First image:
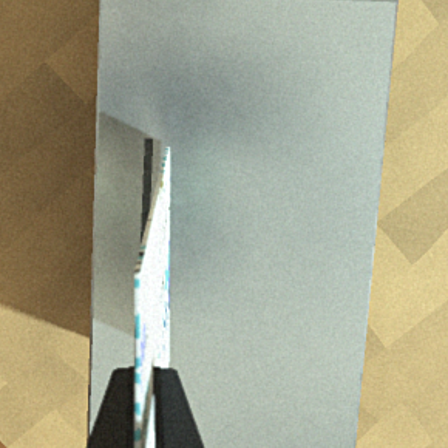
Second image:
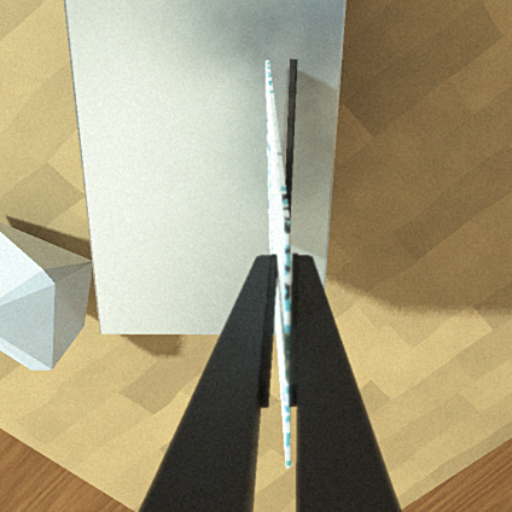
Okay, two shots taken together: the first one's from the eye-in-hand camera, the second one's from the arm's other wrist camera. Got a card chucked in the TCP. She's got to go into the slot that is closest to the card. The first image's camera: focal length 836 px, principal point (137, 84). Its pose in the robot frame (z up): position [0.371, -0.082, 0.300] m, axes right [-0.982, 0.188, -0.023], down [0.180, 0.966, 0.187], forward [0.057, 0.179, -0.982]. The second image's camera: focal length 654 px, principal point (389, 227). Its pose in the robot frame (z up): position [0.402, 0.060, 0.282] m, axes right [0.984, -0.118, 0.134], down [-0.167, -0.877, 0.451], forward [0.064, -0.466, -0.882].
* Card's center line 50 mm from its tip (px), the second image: (277, 248)
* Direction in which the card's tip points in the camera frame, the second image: [-0.19, -0.50, 0.85]
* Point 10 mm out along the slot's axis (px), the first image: (143, 261)

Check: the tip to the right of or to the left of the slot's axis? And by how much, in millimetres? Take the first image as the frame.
Right, 5.7 mm
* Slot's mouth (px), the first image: (144, 246)
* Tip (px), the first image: (167, 254)

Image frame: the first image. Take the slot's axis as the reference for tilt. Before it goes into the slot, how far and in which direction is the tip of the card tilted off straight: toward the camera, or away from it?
3° away from the camera

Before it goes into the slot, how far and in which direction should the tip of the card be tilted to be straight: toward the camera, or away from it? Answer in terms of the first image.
3° toward the camera
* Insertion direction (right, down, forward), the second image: [-0.13, -0.45, 0.88]
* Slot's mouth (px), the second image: (289, 155)
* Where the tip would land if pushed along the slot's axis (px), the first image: (167, 250)
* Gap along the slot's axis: 3.0 mm
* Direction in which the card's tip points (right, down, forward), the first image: [0.09, -0.13, 0.99]
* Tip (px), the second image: (269, 155)
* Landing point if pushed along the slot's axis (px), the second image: (269, 151)
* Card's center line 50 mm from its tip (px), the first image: (154, 344)
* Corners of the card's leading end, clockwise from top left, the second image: (265, 65), (269, 65), (272, 233), (269, 233)

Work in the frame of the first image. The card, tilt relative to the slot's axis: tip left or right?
Right

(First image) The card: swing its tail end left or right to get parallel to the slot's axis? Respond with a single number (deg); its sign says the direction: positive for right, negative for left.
4

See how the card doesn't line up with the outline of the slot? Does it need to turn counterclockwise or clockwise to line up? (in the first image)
clockwise

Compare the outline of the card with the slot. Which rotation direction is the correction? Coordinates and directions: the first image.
Clockwise
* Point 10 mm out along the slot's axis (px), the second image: (289, 168)
